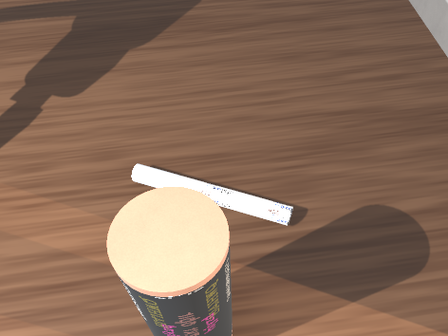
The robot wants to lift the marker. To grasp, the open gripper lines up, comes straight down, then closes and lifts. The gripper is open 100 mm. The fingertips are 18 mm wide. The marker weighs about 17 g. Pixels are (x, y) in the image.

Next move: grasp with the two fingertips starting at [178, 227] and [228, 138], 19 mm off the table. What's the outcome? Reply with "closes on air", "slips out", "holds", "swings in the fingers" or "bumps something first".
closes on air
